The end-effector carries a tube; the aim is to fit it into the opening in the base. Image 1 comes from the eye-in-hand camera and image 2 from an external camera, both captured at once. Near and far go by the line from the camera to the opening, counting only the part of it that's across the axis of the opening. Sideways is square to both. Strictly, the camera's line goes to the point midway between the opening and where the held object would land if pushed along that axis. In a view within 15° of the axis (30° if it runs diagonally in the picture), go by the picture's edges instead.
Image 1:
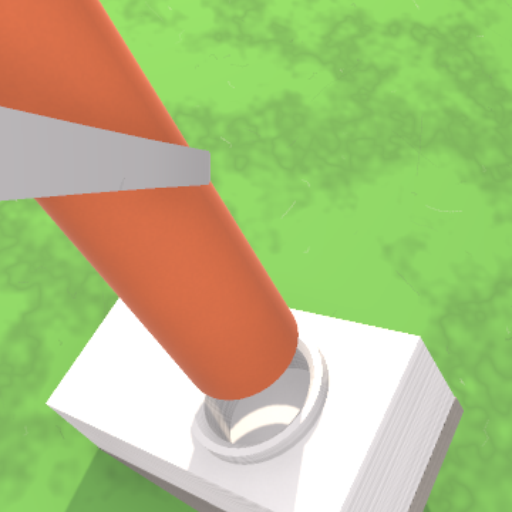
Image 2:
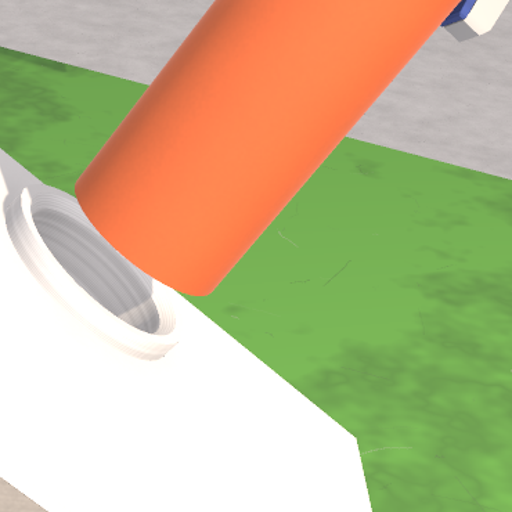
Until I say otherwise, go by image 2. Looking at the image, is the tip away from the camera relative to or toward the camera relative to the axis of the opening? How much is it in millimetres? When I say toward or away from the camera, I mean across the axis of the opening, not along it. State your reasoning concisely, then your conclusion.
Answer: Image 2: tip at (145,235), opening at (104,263)
Image 1: tip at (241,345), opening at (251,385)
Let g be the gap along the axis, d the offset away from image 2's camera, and s the offset to the right in image 2
s ≈ 1.8 mm
In image 2 it looks 8.2 mm out along the axis: 0.94 g + 0.33 d = 8.2
In image 1 it looks 4.4 mm across the axis (right is positive): -0.99 d - 0.13 s = 4.4
Solving: g = 10.4 mm, d = -4.7 mm
=> 4.7 mm toward
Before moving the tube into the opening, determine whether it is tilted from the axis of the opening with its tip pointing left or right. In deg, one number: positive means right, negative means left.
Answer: 5
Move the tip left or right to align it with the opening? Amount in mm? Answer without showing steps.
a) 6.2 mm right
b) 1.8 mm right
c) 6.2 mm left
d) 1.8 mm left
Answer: d
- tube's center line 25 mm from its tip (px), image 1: (197,286)
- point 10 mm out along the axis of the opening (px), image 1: (233,363)
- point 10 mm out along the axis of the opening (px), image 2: (142,223)
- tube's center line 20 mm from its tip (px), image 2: (218,145)
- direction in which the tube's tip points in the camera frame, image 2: [-0.58, 0.67, 0.47]
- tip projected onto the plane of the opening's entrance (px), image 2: (105,276)
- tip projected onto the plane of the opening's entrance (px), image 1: (260,368)
